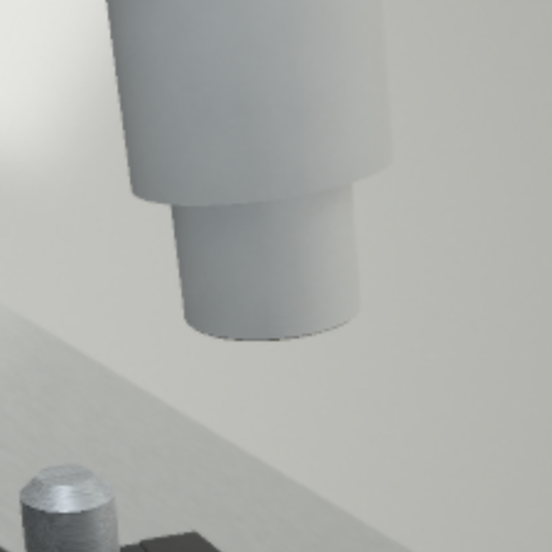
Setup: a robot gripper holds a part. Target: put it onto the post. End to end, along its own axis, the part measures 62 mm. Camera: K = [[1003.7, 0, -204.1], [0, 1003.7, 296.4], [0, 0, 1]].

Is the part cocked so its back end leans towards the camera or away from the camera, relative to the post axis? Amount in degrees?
Towards, 5 degrees
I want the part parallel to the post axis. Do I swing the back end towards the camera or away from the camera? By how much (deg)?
Away, 5 degrees
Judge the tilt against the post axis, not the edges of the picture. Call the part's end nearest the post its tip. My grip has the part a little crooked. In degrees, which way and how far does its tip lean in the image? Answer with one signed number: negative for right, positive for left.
-3°
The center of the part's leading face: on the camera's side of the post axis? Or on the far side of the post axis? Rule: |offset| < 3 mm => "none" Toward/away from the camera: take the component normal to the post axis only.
Far side
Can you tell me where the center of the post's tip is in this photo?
(64, 474)
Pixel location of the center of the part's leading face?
(270, 312)
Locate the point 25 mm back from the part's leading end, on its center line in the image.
(242, 32)
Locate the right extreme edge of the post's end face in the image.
(93, 474)
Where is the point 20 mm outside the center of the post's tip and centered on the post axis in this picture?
(43, 260)
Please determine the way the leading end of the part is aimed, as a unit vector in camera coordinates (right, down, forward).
[0.22, 0.94, 0.26]
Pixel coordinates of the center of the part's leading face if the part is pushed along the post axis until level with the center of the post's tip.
(277, 437)
